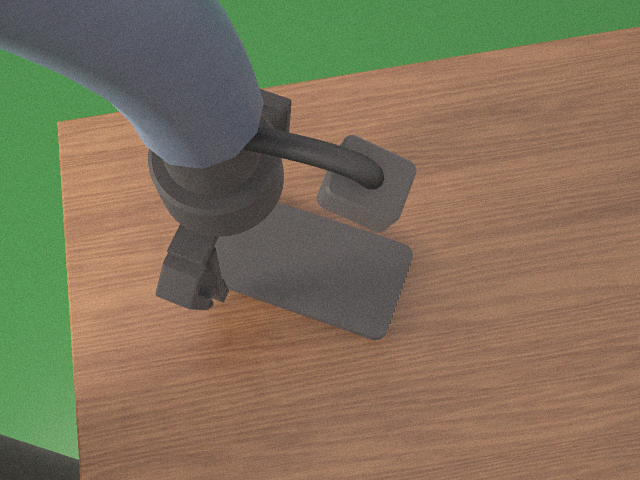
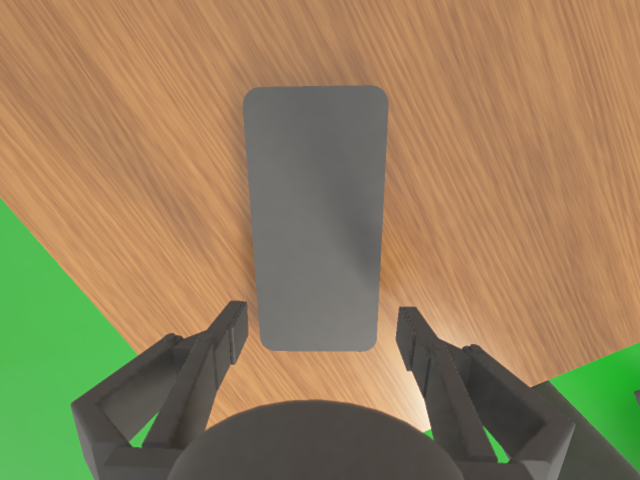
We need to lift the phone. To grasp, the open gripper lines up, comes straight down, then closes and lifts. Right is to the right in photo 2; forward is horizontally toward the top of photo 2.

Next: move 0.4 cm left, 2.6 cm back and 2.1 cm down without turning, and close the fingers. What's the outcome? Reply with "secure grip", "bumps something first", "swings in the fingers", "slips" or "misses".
secure grip

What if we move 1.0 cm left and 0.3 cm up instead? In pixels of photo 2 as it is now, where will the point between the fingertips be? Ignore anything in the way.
(303, 323)

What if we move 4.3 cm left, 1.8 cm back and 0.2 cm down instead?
(248, 345)
